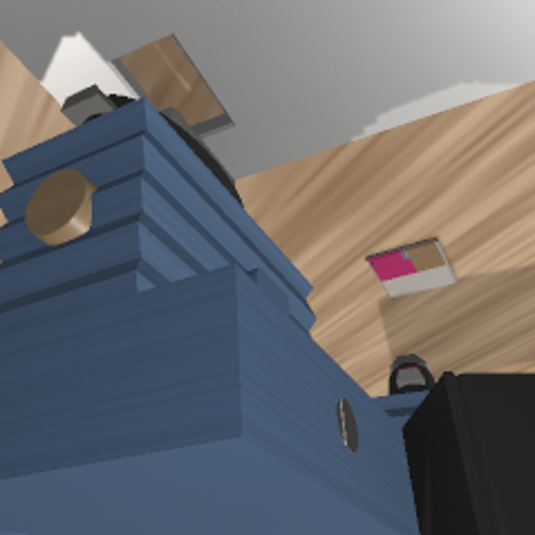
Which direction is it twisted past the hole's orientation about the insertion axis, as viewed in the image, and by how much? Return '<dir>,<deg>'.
counterclockwise,3

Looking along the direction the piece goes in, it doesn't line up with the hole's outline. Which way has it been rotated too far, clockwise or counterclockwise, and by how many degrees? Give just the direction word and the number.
counterclockwise 3

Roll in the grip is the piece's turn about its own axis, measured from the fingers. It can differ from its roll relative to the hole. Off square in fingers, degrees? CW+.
-32°

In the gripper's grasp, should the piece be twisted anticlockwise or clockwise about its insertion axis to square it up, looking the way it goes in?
Clockwise

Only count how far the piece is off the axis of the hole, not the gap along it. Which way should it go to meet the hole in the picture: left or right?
Left

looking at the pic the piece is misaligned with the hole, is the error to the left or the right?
to the right

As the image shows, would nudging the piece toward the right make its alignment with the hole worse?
Yes

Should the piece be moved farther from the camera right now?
No
